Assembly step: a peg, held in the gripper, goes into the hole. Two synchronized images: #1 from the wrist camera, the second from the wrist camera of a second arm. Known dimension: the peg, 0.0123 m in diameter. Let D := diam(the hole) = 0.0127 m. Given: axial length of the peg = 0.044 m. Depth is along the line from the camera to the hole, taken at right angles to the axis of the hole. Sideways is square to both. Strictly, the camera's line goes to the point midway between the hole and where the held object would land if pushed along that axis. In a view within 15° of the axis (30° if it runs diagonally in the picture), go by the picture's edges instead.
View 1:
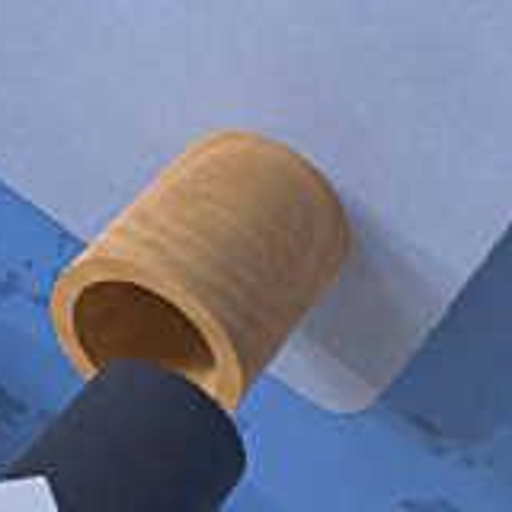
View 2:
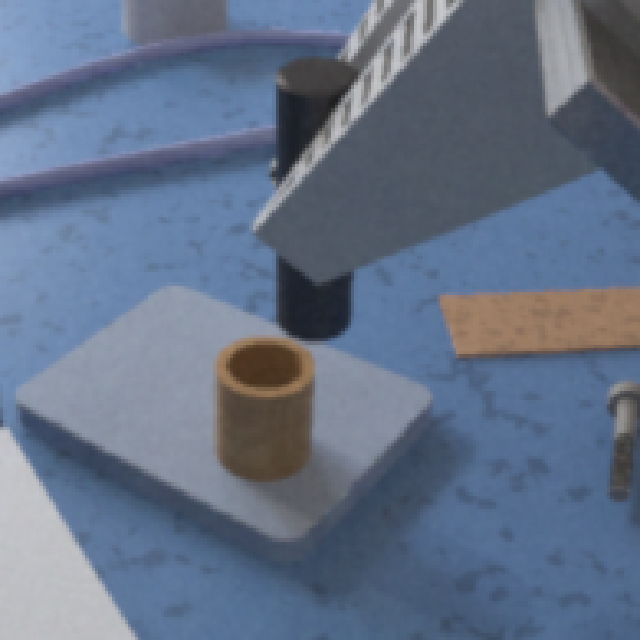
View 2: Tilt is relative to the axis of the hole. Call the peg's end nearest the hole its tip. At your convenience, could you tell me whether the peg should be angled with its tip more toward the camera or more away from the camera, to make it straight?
Toward

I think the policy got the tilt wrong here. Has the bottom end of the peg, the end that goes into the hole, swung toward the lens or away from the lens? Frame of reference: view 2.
away

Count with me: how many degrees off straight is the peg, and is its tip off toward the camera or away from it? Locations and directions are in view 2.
2 degrees, away from the camera.

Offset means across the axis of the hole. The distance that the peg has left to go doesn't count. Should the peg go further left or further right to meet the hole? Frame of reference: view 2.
left

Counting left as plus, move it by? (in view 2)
7.6 mm

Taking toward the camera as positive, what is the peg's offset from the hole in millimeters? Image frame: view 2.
-1.5 mm

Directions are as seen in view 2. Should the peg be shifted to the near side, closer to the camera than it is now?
Yes
